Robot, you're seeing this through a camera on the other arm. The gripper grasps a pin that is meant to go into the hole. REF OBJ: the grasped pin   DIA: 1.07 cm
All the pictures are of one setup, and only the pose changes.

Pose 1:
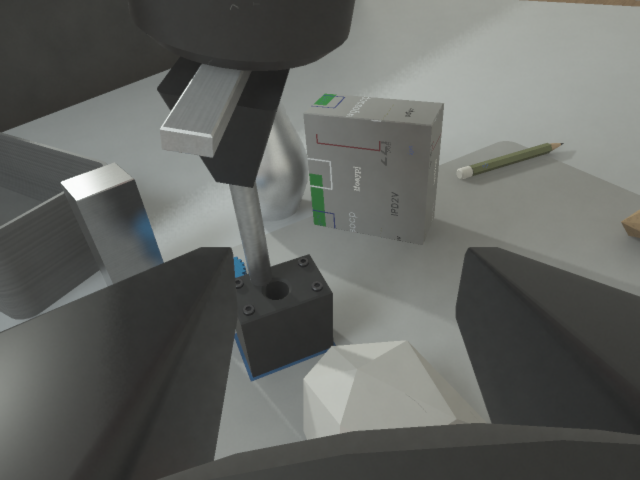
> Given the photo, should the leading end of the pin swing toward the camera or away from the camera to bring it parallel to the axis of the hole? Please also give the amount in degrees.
toward, 1°
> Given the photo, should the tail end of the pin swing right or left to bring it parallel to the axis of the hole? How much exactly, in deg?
right, 1°
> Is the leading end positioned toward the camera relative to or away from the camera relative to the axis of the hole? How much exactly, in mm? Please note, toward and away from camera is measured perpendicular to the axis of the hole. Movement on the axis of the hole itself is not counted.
away, 8 mm

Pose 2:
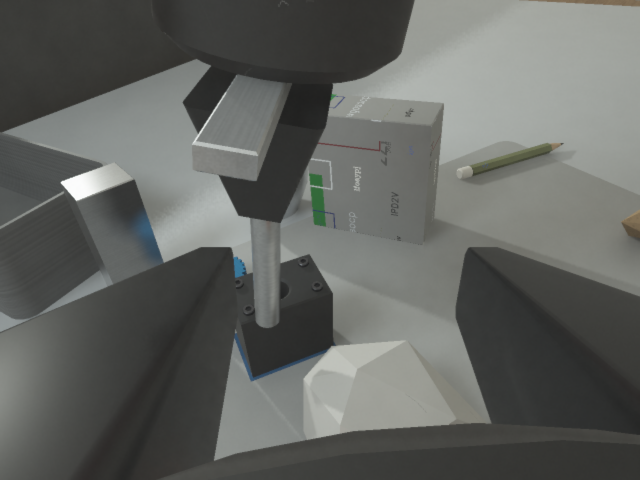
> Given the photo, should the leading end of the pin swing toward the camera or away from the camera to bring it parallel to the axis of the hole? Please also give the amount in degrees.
0°
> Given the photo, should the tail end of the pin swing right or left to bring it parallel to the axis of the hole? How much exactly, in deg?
left, 5°
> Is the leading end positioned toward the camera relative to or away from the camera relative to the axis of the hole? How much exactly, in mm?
toward, 20 mm

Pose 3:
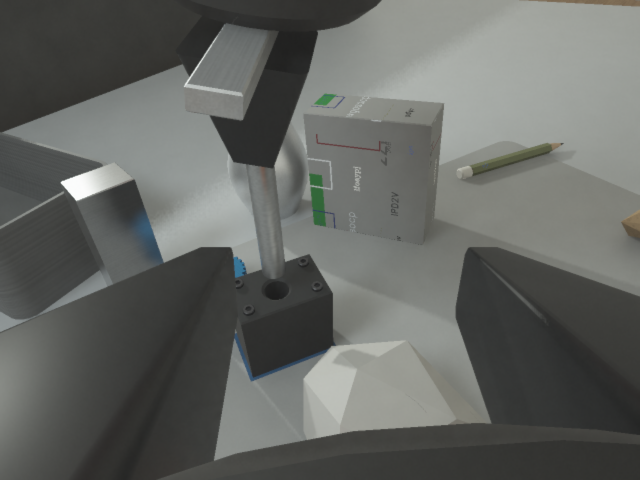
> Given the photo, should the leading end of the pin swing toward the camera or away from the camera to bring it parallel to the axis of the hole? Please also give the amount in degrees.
0°
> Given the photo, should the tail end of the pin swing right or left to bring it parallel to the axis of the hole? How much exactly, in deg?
0°
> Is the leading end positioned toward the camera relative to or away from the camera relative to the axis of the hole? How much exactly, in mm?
0 mm

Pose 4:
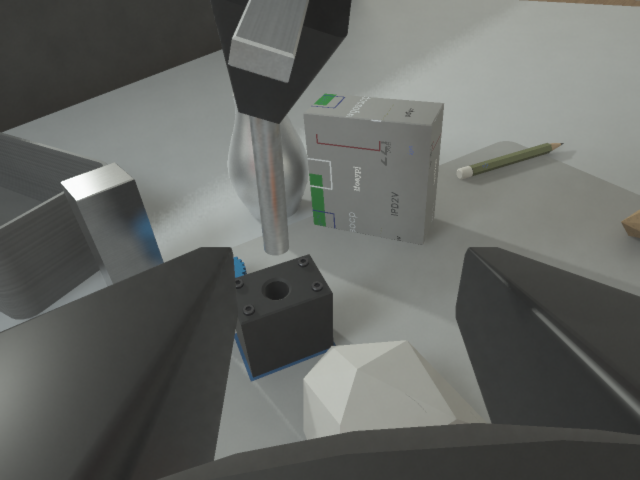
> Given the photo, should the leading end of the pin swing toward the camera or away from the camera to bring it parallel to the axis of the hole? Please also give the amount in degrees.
away, 6°
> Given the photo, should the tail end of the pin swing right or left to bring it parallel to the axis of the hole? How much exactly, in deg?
left, 1°
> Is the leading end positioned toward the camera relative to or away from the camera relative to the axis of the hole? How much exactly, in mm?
toward, 3 mm

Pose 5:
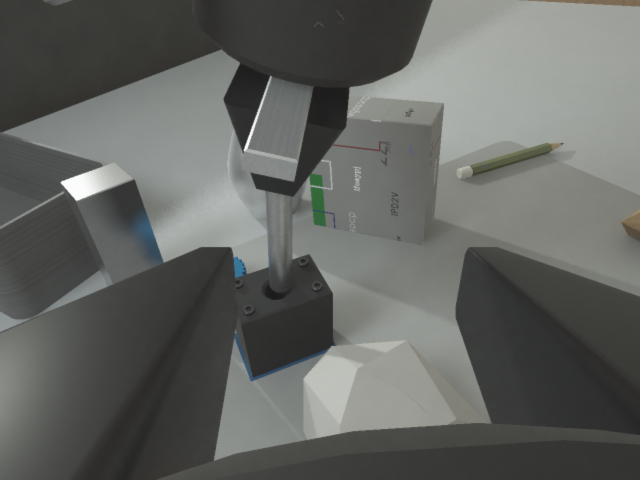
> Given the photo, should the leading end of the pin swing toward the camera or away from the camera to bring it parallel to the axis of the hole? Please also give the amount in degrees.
toward, 2°
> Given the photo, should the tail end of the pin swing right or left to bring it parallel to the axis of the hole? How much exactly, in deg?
left, 4°
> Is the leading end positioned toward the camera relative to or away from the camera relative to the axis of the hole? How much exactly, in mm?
away, 2 mm

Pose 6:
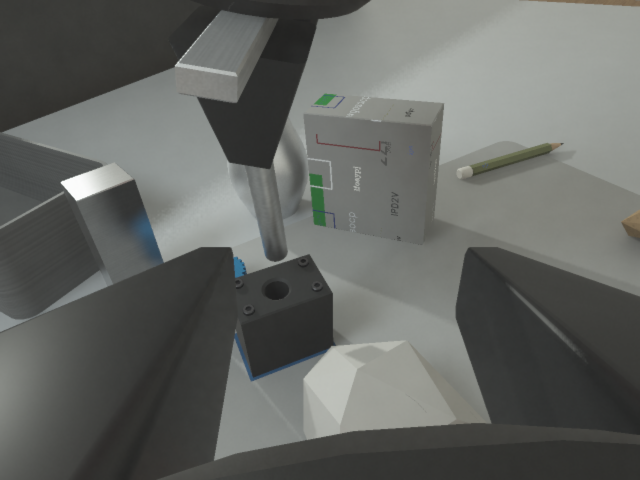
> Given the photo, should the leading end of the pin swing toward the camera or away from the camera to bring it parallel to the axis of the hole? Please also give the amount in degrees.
toward, 9°
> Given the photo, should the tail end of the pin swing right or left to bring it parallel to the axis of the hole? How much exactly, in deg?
right, 2°
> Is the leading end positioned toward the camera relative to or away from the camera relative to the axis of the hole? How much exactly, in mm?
away, 8 mm

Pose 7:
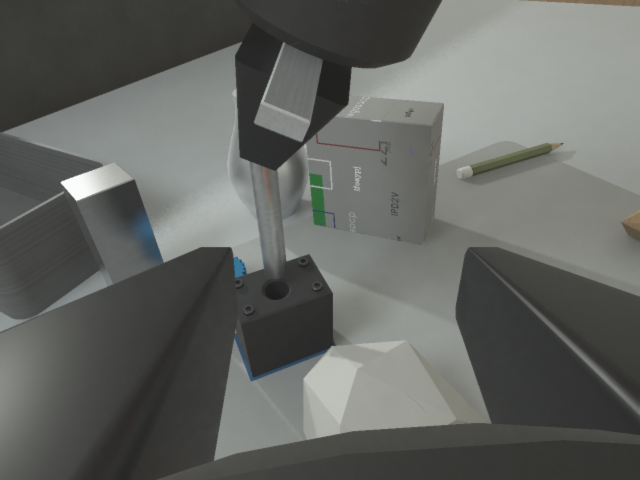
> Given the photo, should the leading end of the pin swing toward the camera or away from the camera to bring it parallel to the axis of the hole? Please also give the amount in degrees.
away, 4°
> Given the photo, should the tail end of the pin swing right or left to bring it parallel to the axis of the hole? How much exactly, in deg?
left, 1°
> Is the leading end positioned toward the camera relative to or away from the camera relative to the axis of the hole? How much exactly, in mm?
away, 4 mm

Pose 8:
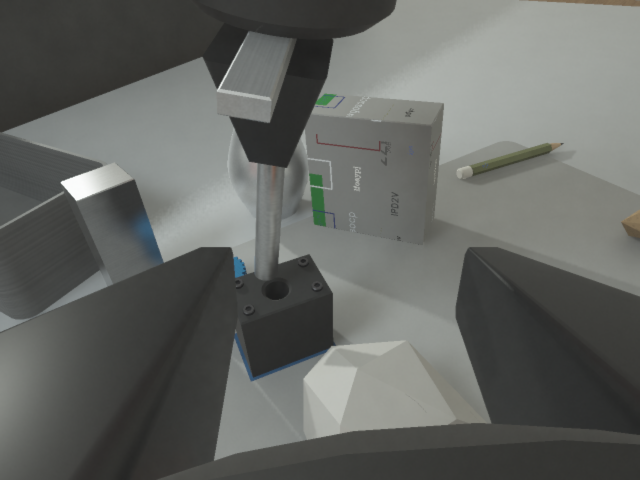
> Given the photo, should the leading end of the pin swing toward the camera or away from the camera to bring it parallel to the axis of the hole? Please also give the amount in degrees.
away, 2°
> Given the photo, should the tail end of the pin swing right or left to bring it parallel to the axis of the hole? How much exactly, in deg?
left, 8°
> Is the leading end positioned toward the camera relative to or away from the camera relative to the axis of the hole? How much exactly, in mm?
away, 3 mm
